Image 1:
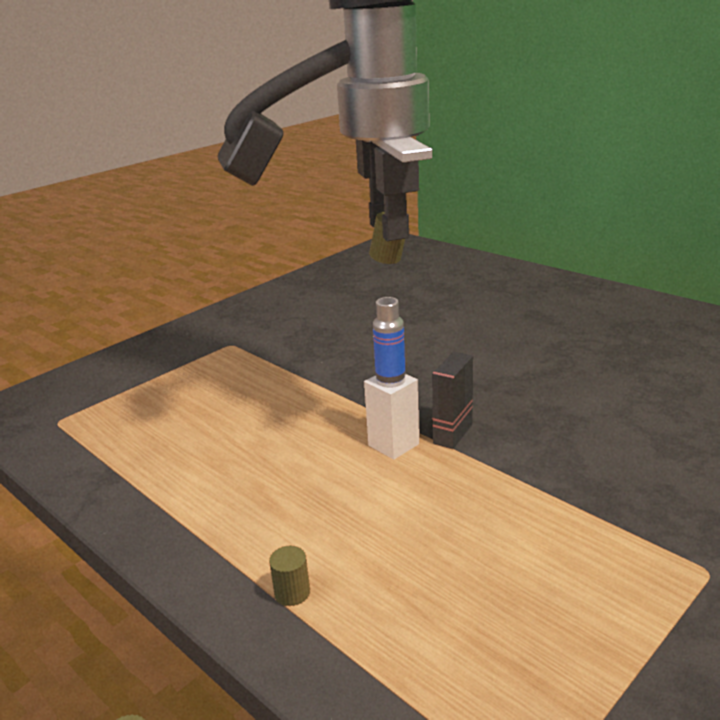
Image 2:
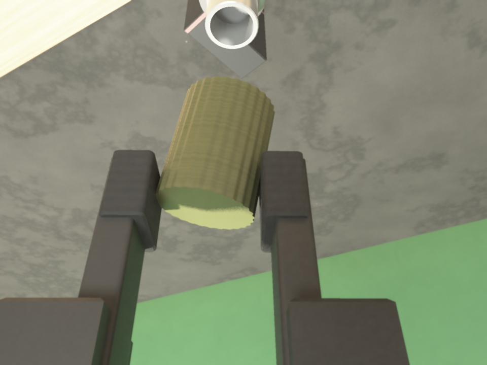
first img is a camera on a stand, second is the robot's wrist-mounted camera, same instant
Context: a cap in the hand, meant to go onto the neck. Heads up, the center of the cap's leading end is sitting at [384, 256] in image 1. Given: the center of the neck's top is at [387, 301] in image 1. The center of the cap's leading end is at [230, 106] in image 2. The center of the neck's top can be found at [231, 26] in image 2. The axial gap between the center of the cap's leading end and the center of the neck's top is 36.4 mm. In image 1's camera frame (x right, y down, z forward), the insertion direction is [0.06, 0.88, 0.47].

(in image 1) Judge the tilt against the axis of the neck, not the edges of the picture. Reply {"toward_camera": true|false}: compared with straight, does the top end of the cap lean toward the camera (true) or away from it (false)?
{"toward_camera": true}
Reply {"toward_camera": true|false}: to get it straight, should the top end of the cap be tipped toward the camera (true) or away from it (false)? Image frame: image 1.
{"toward_camera": false}
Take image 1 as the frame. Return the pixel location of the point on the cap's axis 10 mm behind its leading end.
[387, 244]
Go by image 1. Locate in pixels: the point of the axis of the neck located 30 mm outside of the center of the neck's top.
[385, 264]
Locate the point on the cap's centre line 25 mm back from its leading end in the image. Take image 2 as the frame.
[209, 191]
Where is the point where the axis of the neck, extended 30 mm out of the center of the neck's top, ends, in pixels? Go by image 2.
[230, 90]
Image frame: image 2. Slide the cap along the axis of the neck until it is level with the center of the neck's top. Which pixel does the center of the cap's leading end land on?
[232, 26]
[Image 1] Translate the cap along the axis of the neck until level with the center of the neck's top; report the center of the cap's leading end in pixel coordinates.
[387, 301]
